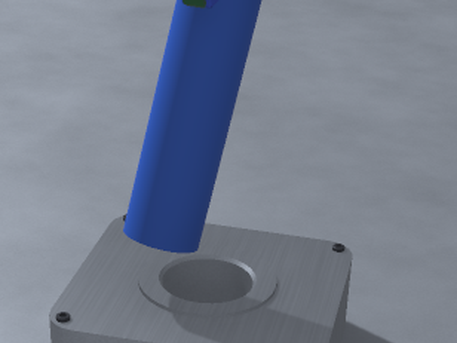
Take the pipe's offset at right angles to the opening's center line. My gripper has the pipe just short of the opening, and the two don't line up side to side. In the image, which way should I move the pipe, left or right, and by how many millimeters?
Right, 15 mm
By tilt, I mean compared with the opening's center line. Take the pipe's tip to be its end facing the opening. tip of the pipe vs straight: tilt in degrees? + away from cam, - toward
-12.2°
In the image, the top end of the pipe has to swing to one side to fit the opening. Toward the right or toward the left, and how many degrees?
Toward the left, 12.8°
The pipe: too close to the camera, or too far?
Too close
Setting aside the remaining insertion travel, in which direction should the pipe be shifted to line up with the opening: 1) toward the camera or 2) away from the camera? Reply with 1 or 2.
2
